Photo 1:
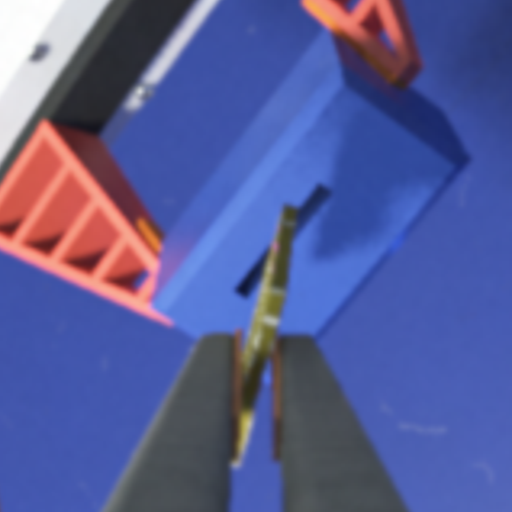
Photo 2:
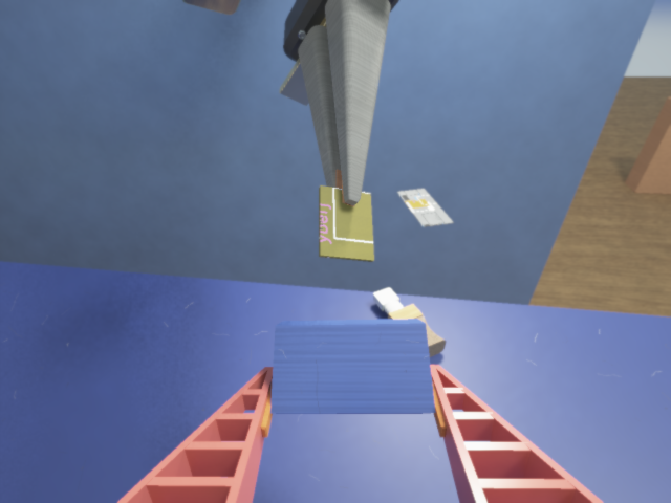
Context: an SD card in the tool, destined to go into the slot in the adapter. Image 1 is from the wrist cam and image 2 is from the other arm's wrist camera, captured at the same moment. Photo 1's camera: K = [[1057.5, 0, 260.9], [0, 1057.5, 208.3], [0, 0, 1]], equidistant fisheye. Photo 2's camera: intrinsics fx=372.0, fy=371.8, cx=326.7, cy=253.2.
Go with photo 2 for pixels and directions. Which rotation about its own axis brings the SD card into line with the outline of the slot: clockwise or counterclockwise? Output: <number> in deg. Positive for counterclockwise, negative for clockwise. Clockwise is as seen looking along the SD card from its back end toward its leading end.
-23
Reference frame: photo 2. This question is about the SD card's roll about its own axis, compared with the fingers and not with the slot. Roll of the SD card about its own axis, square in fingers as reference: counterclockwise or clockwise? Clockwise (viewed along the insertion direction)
Clockwise
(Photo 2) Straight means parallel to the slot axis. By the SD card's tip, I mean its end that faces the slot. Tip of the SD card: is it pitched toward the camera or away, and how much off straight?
Away, 5°
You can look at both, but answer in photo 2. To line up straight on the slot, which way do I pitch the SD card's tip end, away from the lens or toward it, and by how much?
Toward the lens, 5°
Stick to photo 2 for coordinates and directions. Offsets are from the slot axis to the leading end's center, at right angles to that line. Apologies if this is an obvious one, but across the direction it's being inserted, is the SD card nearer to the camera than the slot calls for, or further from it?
nearer
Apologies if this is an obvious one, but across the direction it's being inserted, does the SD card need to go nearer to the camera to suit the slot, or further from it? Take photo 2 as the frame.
further
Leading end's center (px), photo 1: [270, 279]
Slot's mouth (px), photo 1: [282, 242]
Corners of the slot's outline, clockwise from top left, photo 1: [319, 182], [333, 192], [246, 300], [232, 290]
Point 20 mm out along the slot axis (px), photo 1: [285, 294]
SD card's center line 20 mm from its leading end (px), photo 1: [260, 338]
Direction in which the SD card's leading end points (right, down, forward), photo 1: [0.07, -0.31, 0.95]
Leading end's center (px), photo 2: [347, 259]
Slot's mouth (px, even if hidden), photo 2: [356, 324]
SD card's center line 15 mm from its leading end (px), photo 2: [346, 225]
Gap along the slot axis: 27 mm
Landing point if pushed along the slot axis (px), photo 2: [348, 321]
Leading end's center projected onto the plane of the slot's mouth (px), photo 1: [268, 212]
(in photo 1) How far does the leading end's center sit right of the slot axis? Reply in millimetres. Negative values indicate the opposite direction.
-2
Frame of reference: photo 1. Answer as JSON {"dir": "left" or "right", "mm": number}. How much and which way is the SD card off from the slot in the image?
{"dir": "left", "mm": 2}
